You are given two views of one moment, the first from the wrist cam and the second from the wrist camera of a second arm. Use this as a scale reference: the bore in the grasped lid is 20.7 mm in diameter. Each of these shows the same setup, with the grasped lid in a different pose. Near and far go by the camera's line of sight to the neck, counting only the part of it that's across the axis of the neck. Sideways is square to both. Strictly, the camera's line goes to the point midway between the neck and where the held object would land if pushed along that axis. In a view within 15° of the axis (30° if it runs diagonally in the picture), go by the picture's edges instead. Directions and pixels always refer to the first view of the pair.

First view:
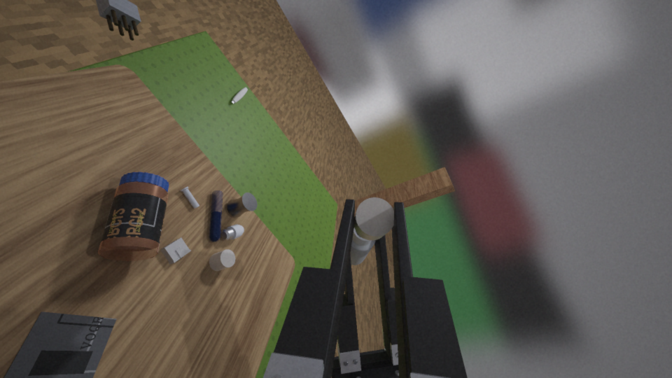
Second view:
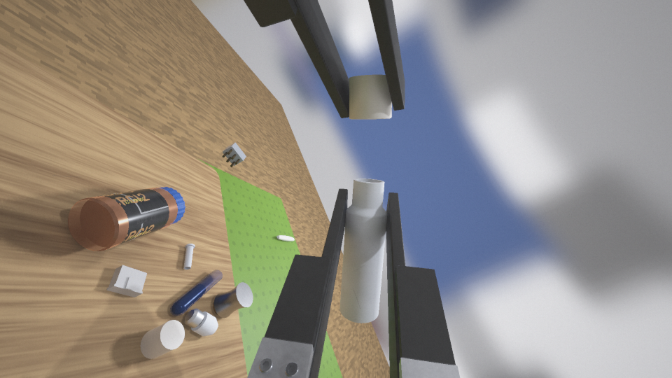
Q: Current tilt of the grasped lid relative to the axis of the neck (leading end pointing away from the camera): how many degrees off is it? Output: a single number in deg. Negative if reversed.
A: 9
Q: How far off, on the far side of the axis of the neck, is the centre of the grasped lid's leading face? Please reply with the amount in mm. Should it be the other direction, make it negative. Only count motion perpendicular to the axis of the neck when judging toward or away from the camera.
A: -7.3
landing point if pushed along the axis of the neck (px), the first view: (363, 237)
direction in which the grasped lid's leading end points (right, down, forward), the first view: [-0.01, 0.31, 0.95]

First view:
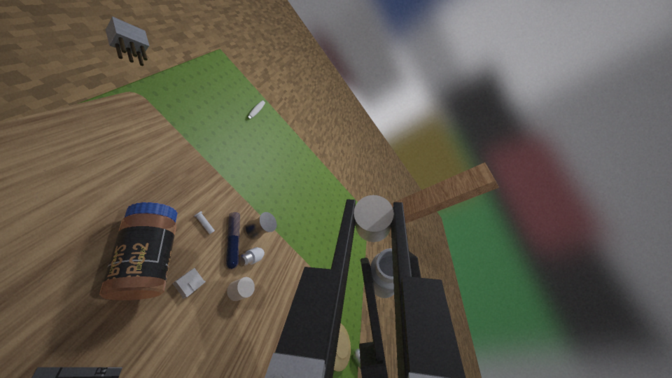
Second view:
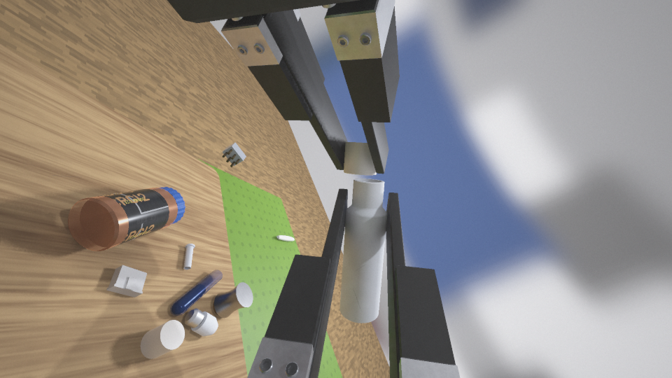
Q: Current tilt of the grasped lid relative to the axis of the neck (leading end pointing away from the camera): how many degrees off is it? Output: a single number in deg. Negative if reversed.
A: 0
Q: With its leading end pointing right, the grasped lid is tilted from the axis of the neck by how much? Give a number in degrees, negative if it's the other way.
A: 0
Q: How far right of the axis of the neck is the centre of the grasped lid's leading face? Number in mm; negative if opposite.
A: -16.6
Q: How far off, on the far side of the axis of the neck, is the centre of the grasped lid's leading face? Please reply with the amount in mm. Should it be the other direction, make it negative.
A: 23.4
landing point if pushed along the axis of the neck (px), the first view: (372, 225)
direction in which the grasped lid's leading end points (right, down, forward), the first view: [0.09, 0.48, 0.87]

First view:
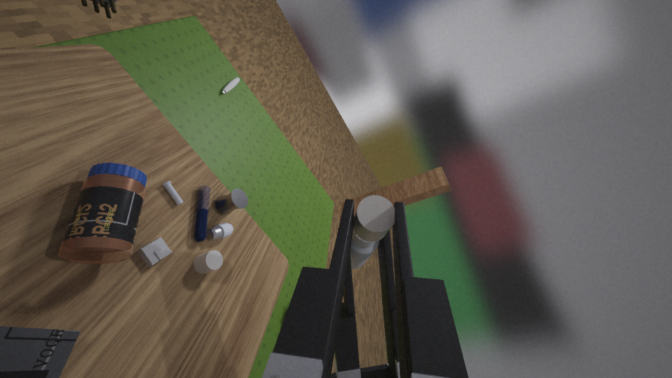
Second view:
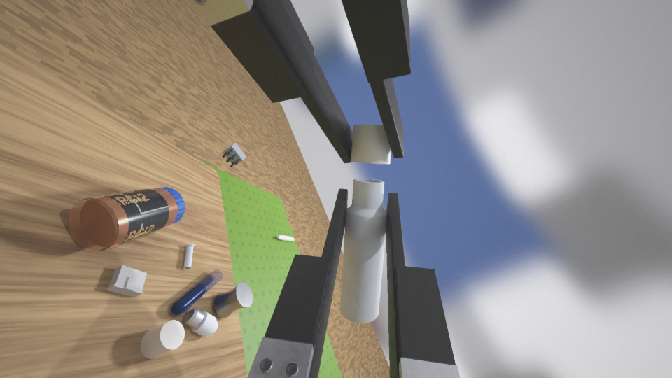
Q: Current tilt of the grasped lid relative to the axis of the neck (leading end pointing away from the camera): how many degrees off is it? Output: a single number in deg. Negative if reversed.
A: 0
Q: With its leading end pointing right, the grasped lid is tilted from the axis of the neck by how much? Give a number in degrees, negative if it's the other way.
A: 0
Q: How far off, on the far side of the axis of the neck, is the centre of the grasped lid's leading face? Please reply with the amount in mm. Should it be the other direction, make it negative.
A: 0.0
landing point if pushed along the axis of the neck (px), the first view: (367, 229)
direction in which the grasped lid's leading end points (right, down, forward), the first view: [-0.07, 0.46, 0.89]

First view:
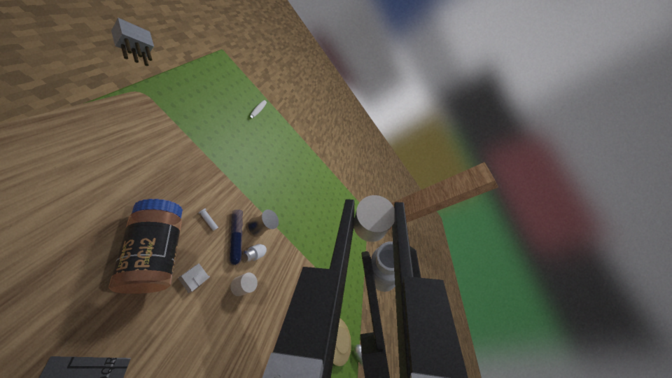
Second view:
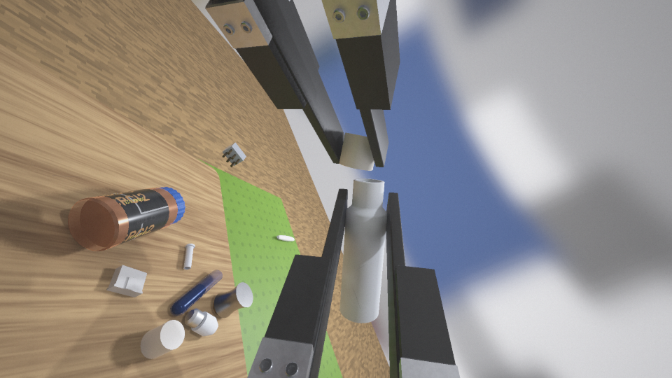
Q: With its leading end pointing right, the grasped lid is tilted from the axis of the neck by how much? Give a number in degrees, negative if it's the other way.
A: -8
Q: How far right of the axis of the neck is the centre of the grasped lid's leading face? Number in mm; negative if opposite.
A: -17.2
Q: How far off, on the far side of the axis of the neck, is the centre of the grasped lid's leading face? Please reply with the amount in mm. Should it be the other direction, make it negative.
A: 17.3
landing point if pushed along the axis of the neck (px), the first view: (370, 227)
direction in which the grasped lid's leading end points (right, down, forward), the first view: [-0.05, 0.46, 0.89]
